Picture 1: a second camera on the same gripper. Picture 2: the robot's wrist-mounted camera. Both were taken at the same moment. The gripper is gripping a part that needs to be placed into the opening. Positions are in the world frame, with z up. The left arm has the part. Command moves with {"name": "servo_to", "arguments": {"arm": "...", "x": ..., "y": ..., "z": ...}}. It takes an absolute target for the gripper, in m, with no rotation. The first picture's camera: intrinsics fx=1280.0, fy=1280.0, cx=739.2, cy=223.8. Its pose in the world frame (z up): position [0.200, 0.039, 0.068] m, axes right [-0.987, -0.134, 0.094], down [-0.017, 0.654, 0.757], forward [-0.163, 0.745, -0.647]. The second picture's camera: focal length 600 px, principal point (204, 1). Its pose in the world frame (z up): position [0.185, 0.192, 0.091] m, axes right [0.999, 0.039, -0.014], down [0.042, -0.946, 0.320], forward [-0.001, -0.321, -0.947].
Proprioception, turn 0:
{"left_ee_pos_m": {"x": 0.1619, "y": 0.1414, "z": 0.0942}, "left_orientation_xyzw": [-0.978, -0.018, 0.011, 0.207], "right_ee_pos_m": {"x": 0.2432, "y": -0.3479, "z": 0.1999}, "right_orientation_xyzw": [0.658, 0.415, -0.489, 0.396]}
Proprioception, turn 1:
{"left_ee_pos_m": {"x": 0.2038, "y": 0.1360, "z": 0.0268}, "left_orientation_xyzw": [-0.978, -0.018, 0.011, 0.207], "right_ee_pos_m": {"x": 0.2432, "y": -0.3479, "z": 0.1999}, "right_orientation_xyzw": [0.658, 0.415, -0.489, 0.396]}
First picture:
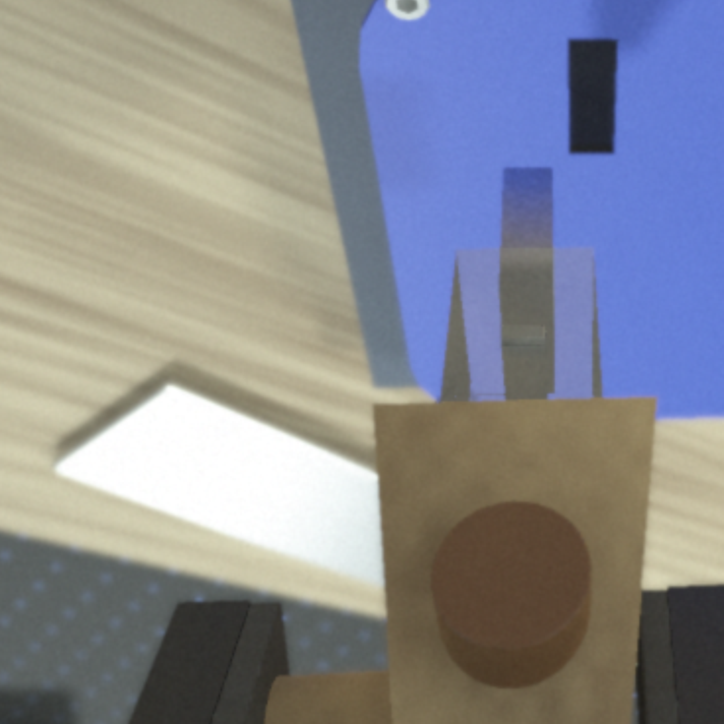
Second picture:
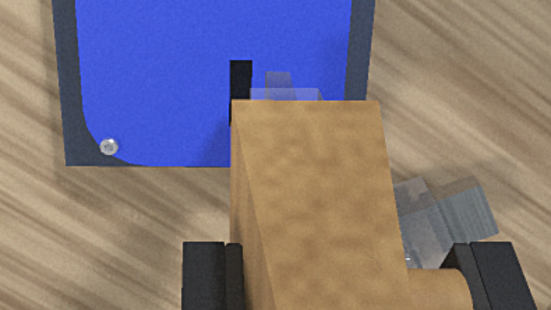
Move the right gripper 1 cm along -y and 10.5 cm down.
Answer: {"name": "servo_to", "arguments": {"arm": "right", "x": 0.2432, "y": -0.3579, "z": 0.0949}}
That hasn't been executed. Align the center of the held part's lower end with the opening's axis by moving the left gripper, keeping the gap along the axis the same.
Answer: {"name": "servo_to", "arguments": {"arm": "left", "x": 0.1977, "y": 0.1318, "z": 0.0268}}
